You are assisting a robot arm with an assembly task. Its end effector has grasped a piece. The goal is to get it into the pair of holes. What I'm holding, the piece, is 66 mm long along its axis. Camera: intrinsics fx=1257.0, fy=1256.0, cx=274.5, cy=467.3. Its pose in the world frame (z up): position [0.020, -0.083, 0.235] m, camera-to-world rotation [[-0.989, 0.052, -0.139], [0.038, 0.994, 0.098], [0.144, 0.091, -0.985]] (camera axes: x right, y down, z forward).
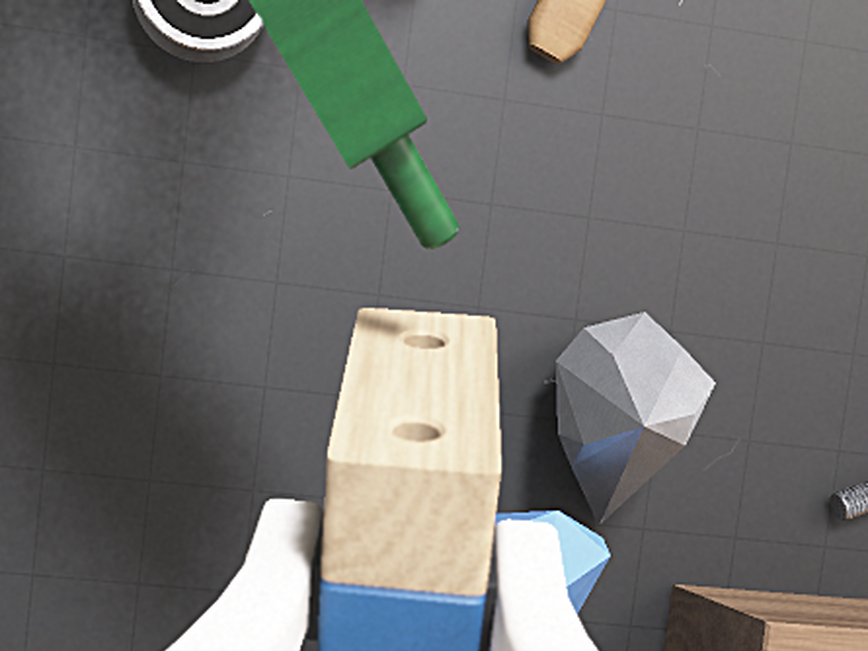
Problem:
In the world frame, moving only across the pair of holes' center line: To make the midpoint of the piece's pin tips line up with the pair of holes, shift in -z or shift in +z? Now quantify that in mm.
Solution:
16 mm +z
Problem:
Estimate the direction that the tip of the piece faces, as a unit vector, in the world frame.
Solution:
[-0.53, 0.81, -0.23]
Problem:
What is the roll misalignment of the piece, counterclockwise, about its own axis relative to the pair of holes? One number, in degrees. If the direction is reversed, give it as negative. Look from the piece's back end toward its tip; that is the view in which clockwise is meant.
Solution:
11
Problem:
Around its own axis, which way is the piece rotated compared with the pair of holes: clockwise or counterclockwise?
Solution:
Counterclockwise
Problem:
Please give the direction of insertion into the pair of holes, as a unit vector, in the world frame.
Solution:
[0.00, 0.91, -0.40]
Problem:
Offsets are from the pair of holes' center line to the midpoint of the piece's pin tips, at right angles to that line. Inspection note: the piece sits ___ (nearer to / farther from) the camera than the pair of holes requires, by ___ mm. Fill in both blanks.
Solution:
Farther from, 18 mm
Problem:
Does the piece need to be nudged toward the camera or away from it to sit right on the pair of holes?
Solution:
Toward it
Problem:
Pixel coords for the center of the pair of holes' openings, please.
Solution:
(420, 380)
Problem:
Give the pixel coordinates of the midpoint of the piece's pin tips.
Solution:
(428, 213)
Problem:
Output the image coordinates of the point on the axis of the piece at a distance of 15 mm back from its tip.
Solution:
(366, 105)
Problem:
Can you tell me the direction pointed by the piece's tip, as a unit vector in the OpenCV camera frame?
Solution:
[0.53, 0.76, 0.38]
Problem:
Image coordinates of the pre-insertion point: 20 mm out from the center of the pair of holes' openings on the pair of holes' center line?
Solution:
(436, 208)
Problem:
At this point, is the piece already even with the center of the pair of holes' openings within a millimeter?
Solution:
No
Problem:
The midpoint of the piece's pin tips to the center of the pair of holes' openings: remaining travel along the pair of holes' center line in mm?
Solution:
14 mm
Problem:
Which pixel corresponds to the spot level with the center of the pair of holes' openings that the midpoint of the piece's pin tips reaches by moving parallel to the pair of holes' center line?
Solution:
(419, 318)
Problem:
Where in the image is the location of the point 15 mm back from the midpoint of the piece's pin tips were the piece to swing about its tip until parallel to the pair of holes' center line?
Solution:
(439, 86)
